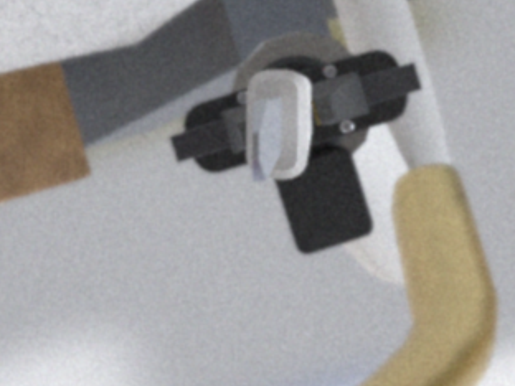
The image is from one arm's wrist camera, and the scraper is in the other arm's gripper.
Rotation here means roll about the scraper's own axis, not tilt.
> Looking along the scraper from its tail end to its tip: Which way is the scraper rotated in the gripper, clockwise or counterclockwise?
counterclockwise
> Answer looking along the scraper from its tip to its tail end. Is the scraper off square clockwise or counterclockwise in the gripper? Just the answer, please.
clockwise
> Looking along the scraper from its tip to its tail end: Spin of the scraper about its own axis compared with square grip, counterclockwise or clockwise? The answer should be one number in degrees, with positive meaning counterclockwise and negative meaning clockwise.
-18
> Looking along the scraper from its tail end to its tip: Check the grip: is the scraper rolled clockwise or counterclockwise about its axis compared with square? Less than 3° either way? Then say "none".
counterclockwise
